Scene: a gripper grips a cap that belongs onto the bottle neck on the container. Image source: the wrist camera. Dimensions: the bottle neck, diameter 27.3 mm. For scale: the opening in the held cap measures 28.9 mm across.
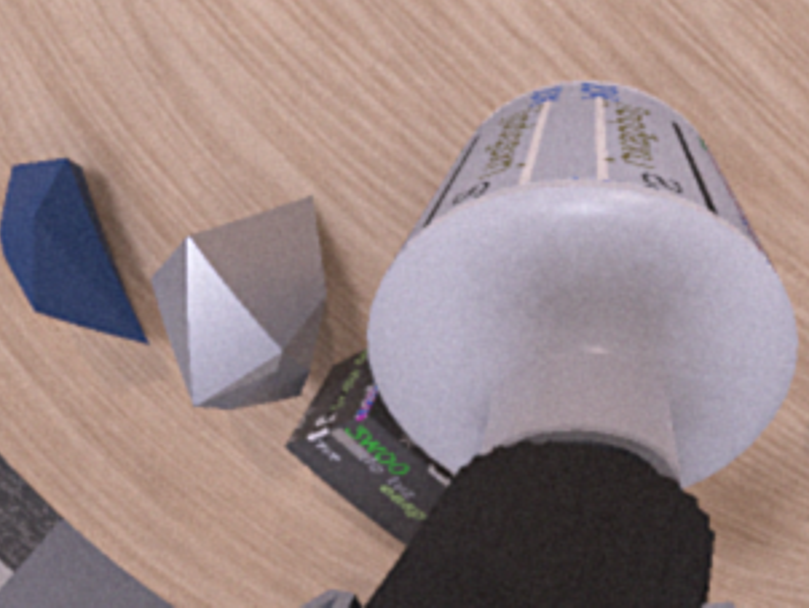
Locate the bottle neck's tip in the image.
(578, 492)
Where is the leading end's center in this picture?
(577, 532)
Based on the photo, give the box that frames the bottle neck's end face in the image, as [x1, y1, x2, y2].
[479, 430, 675, 542]
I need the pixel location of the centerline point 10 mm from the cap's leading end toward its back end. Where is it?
(556, 587)
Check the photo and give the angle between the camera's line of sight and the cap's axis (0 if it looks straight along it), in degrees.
51
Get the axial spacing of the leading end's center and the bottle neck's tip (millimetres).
7.3
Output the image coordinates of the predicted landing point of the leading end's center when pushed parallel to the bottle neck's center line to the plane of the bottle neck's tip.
(578, 492)
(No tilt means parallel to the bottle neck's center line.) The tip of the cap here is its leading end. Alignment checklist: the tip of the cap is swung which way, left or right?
right
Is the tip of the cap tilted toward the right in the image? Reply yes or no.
yes
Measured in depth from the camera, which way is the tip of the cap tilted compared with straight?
Away from the camera
